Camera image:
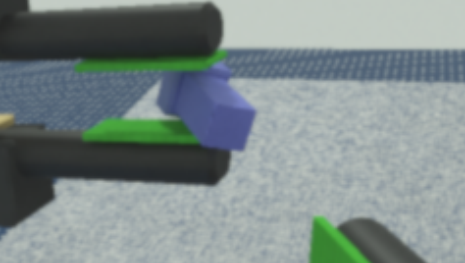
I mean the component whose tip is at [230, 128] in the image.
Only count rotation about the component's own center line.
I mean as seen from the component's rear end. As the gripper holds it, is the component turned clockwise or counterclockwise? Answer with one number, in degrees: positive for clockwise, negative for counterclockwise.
-18
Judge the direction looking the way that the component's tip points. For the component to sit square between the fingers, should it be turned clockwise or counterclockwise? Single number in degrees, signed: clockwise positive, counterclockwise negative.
18
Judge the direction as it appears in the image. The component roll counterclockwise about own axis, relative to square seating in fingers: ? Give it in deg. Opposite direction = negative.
-18
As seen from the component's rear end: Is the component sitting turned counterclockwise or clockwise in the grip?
counterclockwise
